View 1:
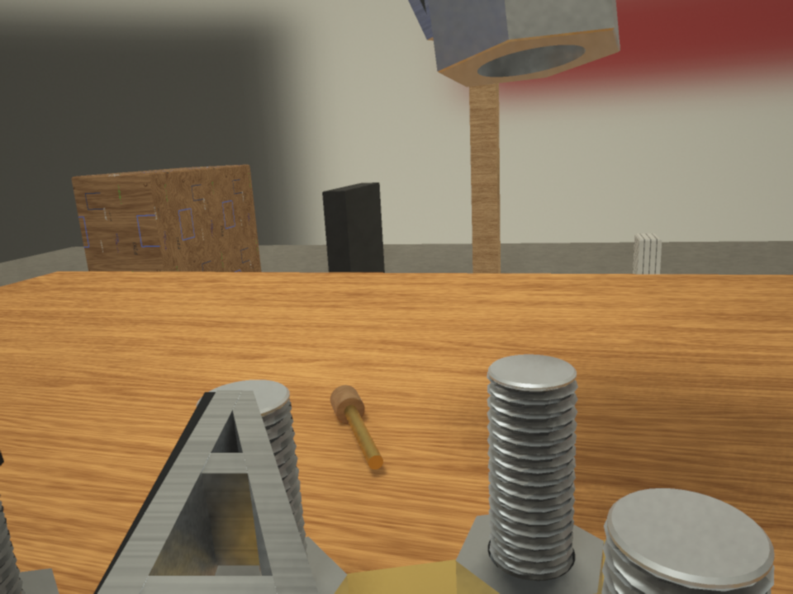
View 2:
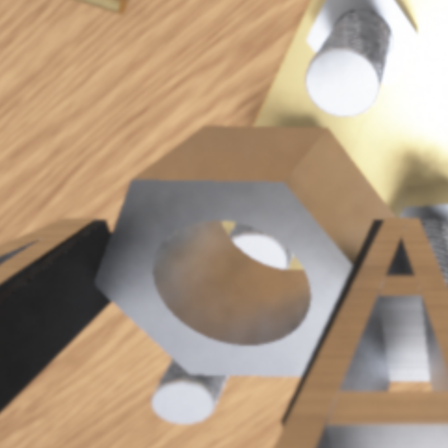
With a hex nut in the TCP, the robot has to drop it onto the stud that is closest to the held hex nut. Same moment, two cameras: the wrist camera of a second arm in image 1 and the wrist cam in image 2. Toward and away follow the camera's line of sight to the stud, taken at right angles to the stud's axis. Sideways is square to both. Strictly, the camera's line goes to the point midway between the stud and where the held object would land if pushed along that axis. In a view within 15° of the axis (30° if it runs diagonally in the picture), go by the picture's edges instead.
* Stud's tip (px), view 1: (531, 368)
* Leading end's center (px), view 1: (530, 62)
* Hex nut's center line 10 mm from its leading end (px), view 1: (524, 8)
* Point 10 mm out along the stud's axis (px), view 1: (531, 325)
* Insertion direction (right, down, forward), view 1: [0.05, 0.97, 0.25]
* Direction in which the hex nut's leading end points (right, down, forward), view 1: [0.14, 0.98, 0.12]
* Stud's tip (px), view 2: (342, 83)
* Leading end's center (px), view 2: (284, 217)
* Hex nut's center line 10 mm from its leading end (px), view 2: (256, 254)
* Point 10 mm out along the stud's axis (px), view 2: (336, 97)
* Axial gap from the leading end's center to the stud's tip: 63.9 mm
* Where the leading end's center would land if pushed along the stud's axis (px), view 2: (343, 86)
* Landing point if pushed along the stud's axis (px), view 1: (529, 369)
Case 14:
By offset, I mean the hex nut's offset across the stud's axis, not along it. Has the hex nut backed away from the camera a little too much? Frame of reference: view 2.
Yes
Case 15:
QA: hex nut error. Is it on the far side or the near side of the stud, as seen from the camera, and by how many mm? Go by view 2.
Far side, 0.7 mm
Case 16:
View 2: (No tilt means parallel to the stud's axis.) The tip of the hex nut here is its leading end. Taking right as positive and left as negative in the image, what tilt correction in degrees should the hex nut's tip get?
-8°
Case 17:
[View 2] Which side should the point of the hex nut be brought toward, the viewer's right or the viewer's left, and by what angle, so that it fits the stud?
The viewer's left, 8°
